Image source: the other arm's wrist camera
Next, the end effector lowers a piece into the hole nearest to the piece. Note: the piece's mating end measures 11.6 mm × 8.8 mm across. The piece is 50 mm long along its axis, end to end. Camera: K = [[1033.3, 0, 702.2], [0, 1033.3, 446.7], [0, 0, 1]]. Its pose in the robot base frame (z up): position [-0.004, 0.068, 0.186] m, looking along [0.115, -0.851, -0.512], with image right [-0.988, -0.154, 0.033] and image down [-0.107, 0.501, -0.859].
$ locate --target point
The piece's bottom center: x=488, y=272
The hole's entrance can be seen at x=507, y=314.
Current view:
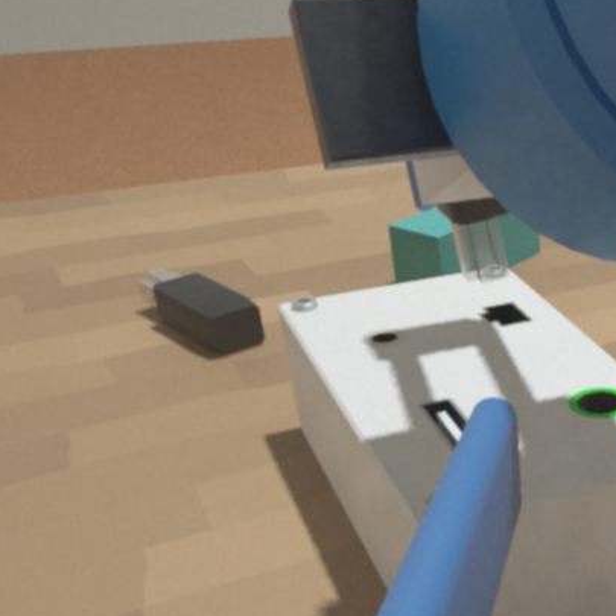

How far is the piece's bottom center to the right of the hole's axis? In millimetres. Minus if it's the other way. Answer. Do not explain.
-3.7

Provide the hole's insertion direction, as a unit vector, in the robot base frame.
[0.00, 0.00, -1.00]

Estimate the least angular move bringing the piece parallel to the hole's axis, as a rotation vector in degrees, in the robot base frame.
[3, -6, 0]

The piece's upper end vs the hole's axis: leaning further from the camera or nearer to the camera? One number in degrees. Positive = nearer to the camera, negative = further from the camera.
+1

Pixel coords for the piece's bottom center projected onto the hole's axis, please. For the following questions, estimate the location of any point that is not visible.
x=503, y=261

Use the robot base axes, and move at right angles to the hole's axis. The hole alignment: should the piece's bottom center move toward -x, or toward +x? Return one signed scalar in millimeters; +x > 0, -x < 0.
-1.0

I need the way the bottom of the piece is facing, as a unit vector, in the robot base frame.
[-0.11, -0.05, -0.99]

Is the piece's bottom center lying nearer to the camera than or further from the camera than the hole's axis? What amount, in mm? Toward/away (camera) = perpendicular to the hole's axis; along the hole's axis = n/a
Nearer, 7.2 mm

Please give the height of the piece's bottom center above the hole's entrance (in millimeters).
13.7 mm

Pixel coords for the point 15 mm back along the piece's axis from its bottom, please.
x=475, y=211

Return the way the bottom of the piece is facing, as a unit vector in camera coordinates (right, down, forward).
[0.08, 0.84, 0.54]

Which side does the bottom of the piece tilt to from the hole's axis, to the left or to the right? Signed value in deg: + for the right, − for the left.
+7

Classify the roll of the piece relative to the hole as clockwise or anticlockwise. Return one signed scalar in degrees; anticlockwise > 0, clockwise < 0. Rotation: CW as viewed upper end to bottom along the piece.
-2

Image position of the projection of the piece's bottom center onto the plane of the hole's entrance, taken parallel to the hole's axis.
x=492, y=326
